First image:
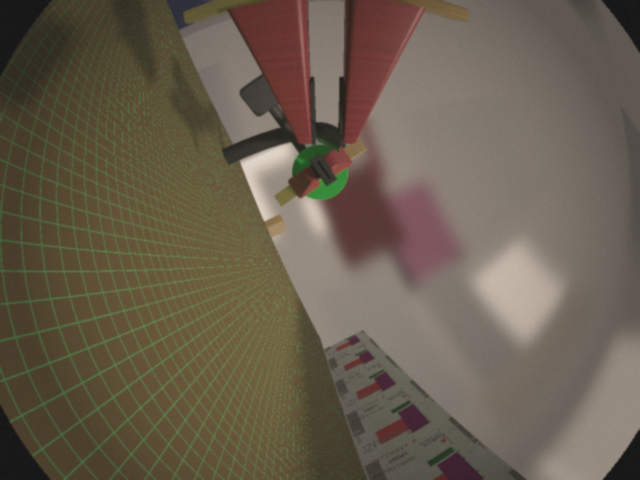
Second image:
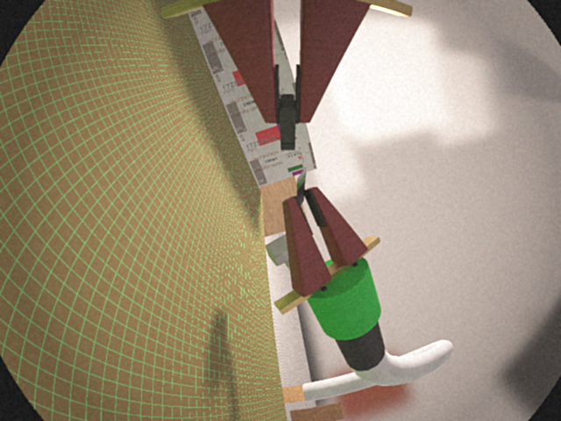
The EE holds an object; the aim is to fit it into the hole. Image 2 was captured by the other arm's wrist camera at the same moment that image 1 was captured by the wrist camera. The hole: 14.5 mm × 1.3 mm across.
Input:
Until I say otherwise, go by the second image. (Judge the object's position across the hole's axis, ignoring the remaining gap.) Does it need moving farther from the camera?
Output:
Yes.

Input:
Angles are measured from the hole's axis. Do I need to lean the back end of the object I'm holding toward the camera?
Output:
No.

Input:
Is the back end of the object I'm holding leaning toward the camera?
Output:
Yes.

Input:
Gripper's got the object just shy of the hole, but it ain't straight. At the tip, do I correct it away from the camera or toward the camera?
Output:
Toward

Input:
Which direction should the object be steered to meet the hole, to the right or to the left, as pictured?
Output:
It should be steered to the left.
